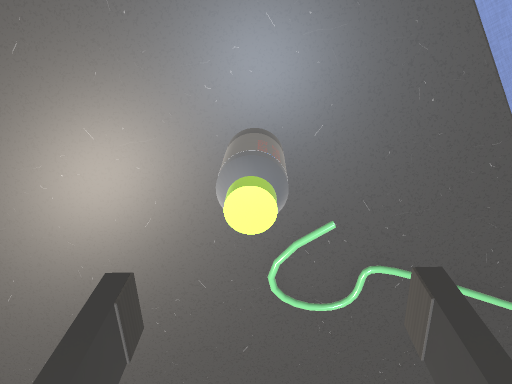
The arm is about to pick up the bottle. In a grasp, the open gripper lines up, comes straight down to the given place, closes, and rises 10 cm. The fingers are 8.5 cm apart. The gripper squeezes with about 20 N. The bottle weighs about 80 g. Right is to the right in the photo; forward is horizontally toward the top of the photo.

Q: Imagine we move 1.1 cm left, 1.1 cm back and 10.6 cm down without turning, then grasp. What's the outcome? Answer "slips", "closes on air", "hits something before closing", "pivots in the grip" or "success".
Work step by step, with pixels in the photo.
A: Open fingertips: (176, 197) and (322, 194)
Their height above the table: 6.7 cm
Way in: clear.
The fingers overlap it by 2.6 cm from their tips.
Width at the pads: 3.9 cm
Once gripped, the pads press on it about 30° from head-on.
Weight: about 80 g
Center of mass: (253, 175), 0.3 cm horizontally from the middle of where it's gripped
The pads can hold that.
Answer: success

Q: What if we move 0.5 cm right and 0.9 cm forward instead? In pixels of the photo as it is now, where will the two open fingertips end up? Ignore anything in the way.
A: (150, 276) and (428, 271)

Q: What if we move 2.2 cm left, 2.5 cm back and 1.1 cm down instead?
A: (96, 335) and (325, 332)
